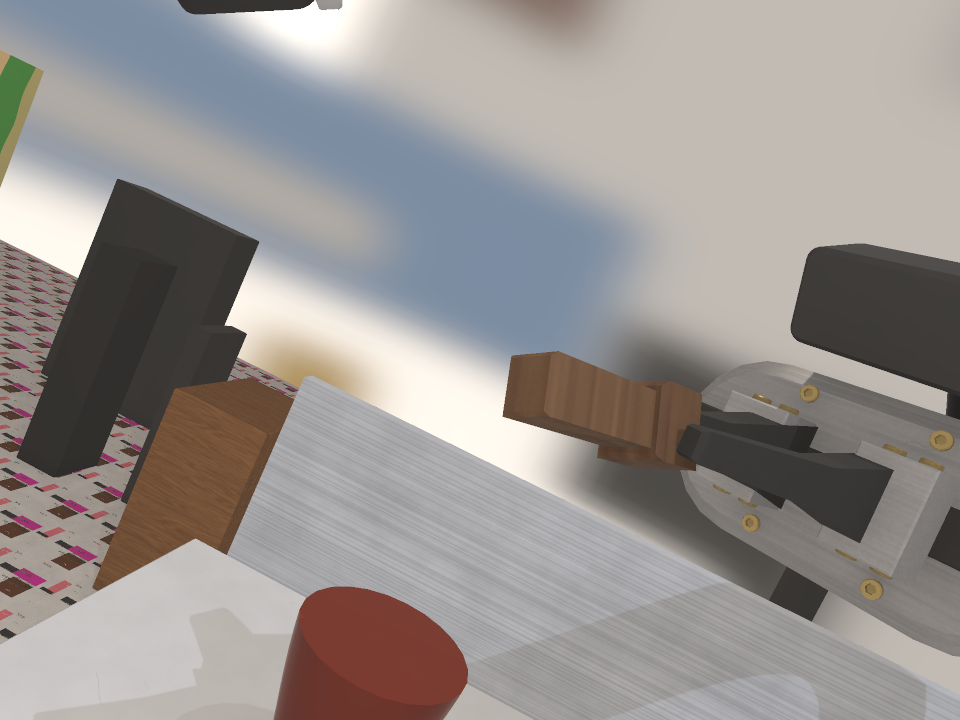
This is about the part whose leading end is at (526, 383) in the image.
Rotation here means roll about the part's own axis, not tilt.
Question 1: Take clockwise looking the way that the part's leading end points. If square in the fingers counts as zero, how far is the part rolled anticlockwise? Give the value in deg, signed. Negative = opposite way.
-21

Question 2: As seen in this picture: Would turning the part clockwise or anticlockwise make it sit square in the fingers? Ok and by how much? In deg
21° clockwise

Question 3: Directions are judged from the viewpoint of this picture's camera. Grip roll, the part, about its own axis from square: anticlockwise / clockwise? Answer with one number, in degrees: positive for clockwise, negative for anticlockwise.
-21

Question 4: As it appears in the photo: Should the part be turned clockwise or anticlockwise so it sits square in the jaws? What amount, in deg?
21° clockwise
